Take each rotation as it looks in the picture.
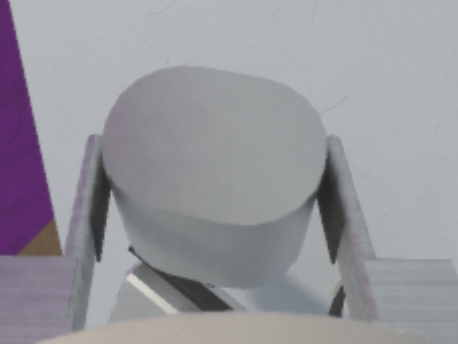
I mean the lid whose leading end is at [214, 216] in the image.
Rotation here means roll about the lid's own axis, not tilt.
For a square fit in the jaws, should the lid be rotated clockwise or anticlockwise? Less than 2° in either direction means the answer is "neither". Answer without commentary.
Anticlockwise
